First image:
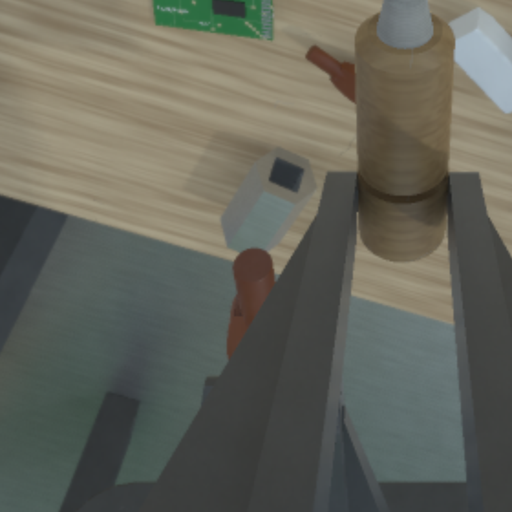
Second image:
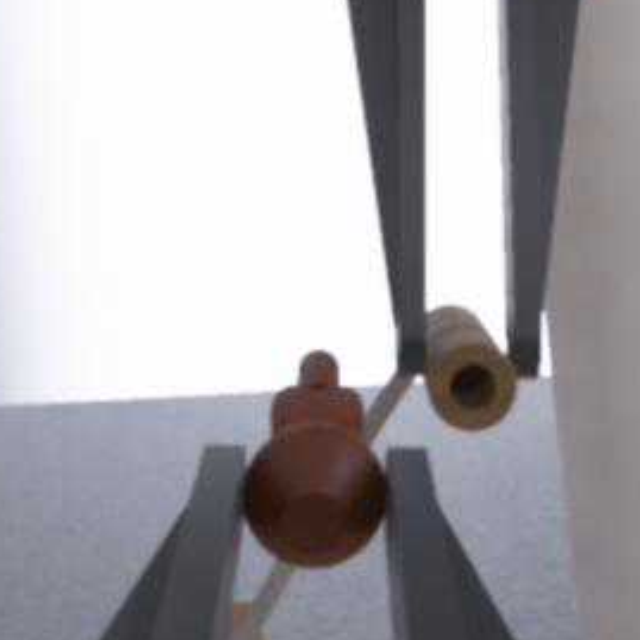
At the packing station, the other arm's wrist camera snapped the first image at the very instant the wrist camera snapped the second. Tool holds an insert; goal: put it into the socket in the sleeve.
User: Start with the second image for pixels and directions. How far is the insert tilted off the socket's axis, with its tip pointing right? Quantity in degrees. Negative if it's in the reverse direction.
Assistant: 0.4

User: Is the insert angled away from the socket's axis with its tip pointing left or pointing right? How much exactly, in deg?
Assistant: right, 0.4°

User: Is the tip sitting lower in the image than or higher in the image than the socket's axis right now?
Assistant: higher

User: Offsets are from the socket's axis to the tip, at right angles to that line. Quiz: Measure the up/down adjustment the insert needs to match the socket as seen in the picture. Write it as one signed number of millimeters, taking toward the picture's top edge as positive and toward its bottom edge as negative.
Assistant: -4 mm

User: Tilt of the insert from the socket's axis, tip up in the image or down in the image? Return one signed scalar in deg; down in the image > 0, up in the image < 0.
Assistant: -7.2

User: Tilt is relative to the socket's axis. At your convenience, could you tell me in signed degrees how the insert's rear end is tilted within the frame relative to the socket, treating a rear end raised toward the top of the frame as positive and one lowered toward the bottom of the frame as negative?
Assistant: -7.2°
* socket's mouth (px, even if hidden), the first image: (402, 228)
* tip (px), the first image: (252, 264)
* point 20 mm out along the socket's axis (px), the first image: (401, 306)
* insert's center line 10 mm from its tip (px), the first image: (257, 297)
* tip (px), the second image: (318, 368)
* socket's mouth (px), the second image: (472, 387)
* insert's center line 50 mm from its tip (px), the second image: (314, 511)
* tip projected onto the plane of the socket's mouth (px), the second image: (319, 362)
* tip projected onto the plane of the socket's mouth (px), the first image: (250, 244)

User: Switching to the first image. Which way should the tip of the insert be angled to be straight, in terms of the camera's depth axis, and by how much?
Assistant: Away from the camera, 7.2°
